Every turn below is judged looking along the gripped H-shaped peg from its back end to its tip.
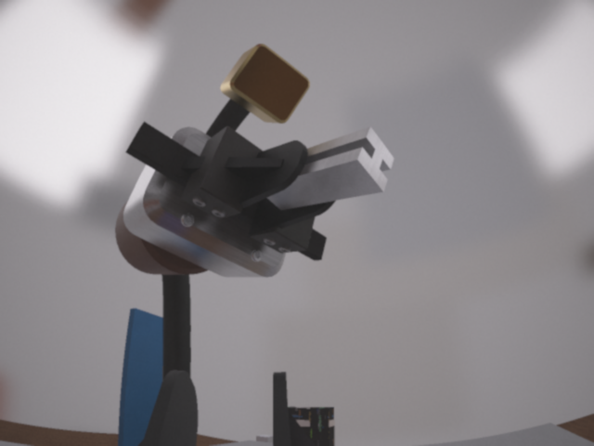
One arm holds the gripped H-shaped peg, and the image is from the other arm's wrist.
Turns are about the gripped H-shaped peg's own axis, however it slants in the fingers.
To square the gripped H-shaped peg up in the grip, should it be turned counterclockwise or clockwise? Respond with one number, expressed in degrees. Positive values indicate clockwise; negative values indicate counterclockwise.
9
